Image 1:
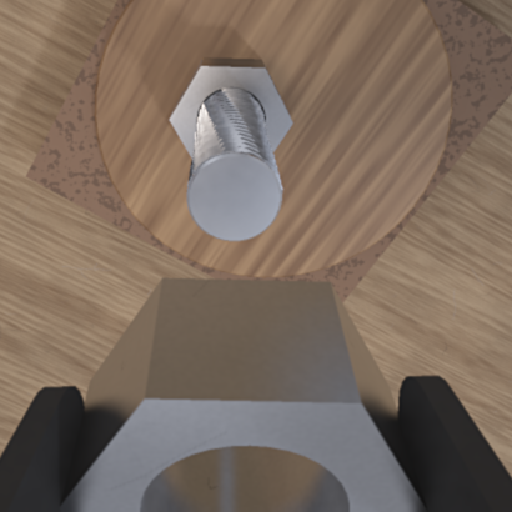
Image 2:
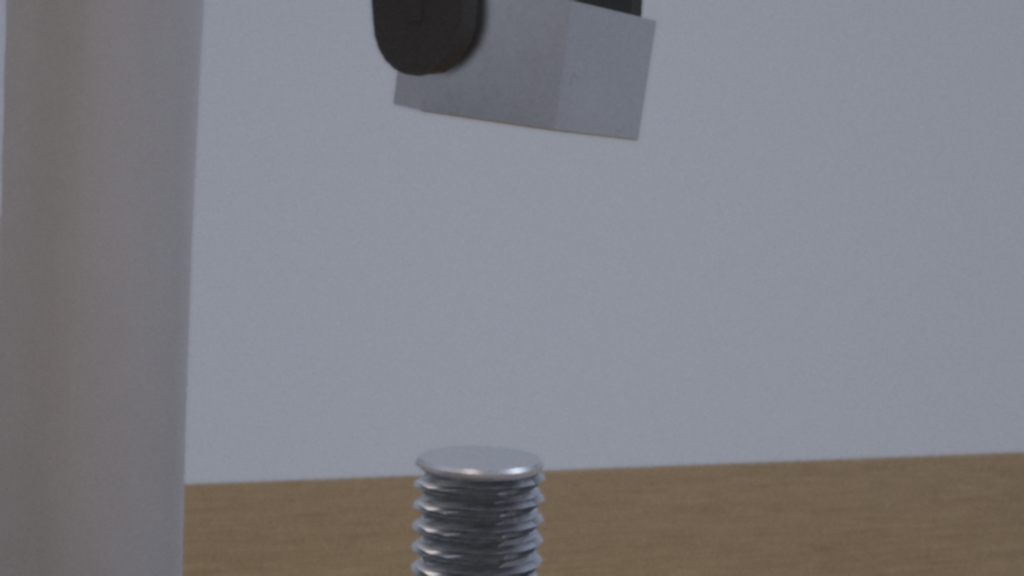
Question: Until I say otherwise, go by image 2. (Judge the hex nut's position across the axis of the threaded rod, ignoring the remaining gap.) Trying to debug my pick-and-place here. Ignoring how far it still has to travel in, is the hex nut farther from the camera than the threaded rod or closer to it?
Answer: Closer
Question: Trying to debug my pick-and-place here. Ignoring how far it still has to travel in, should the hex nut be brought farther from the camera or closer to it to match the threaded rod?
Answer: Farther
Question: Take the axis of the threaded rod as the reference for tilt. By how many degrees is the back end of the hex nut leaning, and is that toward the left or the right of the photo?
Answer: 6°, toward the right.
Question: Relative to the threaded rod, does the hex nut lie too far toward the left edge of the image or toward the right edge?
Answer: It lies too far toward the right edge.
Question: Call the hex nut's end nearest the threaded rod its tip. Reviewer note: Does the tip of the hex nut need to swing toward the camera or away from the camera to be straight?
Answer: The tip needs to swing 5° toward the camera.
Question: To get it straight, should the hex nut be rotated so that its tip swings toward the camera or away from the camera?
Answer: Toward the camera
